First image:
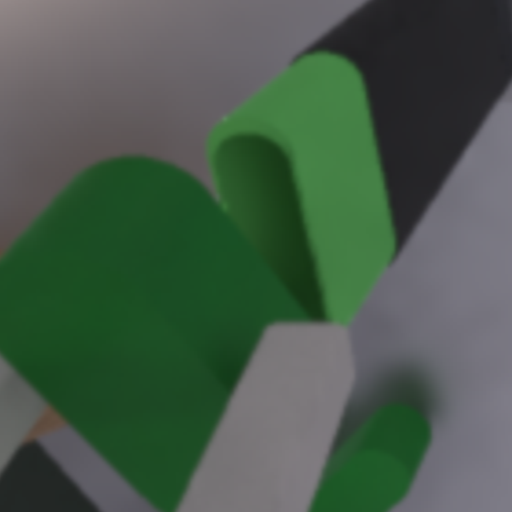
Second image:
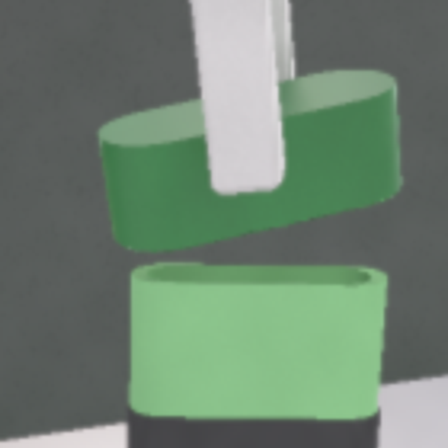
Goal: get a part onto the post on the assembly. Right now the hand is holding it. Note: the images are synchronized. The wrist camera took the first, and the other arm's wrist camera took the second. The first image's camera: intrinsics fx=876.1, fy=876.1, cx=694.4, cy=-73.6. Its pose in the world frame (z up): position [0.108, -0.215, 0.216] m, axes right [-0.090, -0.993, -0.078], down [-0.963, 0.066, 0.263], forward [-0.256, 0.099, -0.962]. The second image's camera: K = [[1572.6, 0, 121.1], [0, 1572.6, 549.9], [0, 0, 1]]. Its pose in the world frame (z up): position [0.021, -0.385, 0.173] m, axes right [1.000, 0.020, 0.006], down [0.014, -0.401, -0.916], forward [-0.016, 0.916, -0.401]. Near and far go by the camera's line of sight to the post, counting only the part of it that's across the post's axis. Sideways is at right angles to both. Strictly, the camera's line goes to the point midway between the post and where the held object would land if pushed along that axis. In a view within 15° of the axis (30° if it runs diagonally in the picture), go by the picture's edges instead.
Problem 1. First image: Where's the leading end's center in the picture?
(209, 292)

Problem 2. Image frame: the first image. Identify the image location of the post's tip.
(272, 245)

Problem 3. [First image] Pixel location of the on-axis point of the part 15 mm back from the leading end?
(151, 392)

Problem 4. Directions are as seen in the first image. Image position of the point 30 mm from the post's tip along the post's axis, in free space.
(123, 414)

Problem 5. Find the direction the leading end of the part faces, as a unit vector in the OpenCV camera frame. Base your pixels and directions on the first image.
[-0.05, -0.39, 0.92]

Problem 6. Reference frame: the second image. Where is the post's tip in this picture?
(258, 274)

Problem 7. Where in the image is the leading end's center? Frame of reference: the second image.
(257, 210)

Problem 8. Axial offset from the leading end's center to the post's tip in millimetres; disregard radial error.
9.4 mm

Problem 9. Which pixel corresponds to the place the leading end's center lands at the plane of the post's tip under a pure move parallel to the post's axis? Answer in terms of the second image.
(255, 269)

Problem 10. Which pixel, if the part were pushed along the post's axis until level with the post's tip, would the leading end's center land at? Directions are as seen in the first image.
(250, 248)

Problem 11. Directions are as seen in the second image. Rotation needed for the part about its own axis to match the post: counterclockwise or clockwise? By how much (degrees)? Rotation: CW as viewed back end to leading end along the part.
Clockwise, 16°

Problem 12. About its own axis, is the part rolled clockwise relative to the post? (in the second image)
No

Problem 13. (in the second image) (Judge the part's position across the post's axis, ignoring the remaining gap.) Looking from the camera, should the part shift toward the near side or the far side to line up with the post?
Near side

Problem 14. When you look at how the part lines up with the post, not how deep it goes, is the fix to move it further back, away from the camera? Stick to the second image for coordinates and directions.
No

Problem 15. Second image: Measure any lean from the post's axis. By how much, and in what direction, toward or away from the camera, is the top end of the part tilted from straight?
7° toward the camera

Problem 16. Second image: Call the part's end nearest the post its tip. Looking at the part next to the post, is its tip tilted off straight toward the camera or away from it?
Its tip is tilted off away from the camera.

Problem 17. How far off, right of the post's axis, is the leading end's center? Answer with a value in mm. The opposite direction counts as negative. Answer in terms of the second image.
-0.5

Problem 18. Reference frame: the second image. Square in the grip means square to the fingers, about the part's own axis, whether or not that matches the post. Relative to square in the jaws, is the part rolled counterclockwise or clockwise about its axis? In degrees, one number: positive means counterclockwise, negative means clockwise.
24

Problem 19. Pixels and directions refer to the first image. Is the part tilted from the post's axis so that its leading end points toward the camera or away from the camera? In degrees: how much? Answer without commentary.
Toward, 1°
